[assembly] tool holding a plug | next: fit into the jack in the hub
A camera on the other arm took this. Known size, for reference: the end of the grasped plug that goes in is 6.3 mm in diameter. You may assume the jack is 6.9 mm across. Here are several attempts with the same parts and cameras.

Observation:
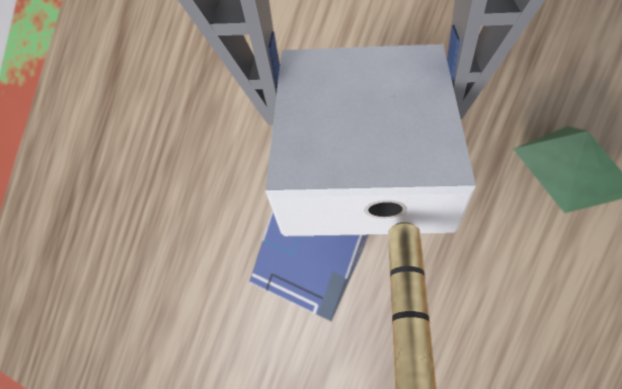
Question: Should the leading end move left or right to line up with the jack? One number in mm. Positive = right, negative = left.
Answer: -3

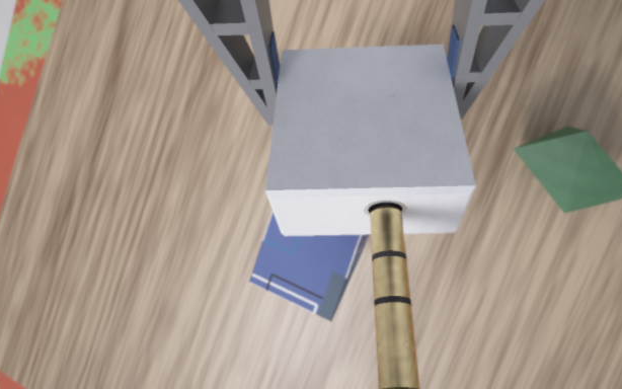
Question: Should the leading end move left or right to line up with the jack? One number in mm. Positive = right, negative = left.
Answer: 0

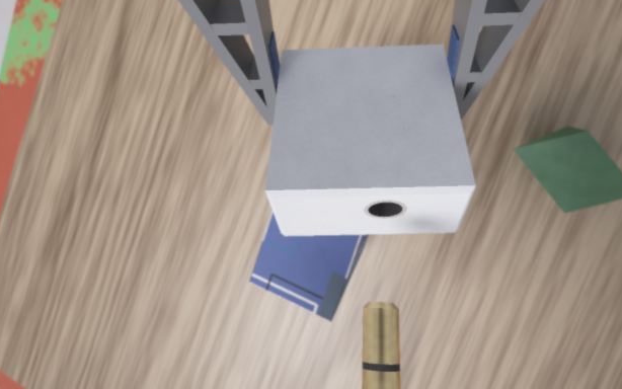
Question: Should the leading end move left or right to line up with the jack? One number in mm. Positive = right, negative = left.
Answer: 2

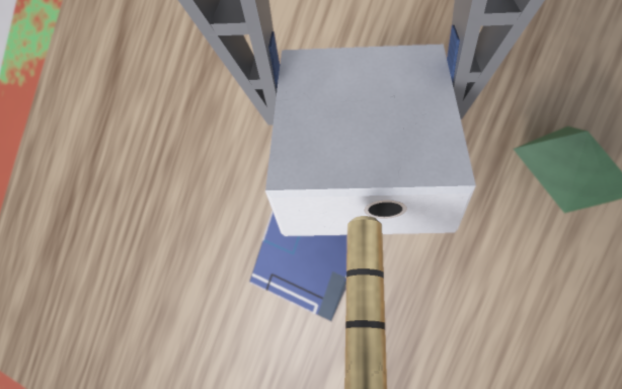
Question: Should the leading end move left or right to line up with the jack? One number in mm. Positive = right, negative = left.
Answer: 4

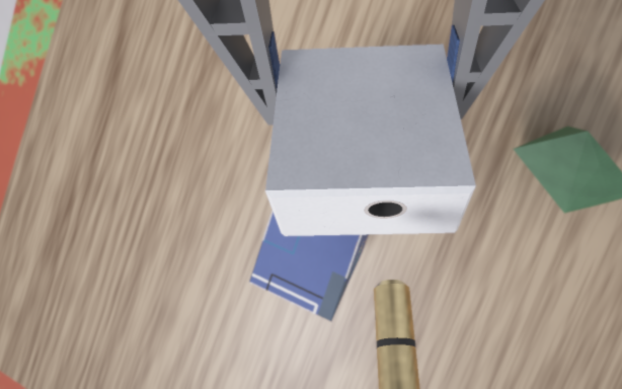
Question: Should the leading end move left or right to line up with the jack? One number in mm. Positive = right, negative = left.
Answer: 0

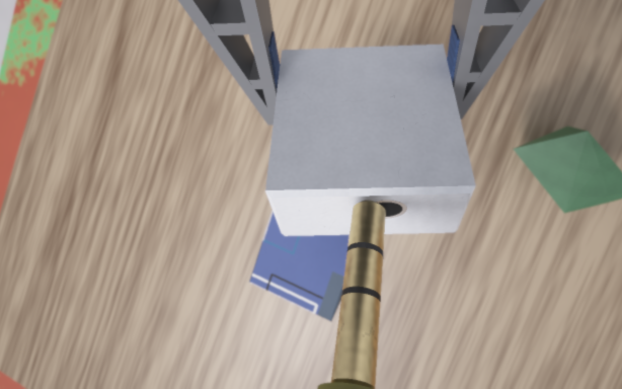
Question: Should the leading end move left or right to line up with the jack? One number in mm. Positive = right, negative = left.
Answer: 3
